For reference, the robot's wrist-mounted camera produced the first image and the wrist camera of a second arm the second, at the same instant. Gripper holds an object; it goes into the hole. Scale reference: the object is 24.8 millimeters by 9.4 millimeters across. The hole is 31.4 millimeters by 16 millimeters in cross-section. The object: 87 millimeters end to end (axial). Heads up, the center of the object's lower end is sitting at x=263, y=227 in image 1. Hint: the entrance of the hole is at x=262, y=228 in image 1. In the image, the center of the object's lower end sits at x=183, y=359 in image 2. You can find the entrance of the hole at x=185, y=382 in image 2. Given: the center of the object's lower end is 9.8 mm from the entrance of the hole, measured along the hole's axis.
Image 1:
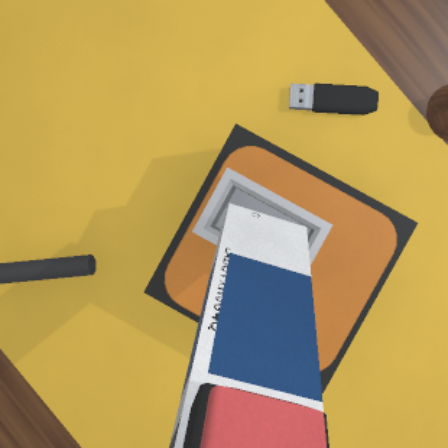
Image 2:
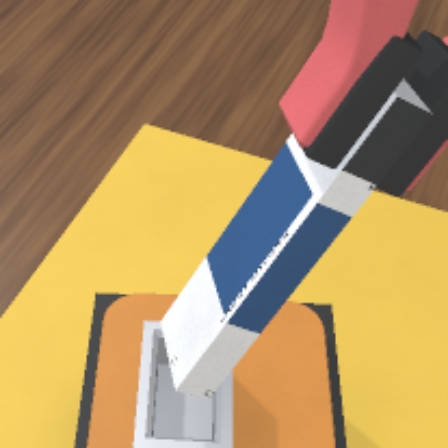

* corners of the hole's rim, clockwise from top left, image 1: x=232, y=184, x=315, y=230, x=291, y=272, x=209, y=226
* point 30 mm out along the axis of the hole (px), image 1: x=258, y=231
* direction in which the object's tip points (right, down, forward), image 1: [0.04, -0.52, 0.85]
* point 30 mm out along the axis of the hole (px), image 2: x=189, y=311
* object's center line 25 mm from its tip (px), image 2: x=234, y=290
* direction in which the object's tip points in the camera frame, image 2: [-0.47, 0.73, 0.49]
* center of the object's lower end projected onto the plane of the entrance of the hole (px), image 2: x=182, y=381
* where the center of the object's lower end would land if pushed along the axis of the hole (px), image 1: x=264, y=226
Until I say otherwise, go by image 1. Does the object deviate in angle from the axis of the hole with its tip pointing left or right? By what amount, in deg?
1.0° right
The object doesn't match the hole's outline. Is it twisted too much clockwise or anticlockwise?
anticlockwise
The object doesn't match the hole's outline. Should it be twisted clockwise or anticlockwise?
clockwise
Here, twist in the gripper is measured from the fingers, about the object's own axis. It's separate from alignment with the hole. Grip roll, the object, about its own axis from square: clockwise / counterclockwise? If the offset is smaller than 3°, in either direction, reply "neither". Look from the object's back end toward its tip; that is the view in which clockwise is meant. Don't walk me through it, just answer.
neither
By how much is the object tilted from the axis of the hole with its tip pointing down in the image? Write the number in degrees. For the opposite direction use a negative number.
-31.1
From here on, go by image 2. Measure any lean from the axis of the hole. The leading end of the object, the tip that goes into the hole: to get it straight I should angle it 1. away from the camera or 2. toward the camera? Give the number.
1
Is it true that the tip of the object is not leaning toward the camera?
No
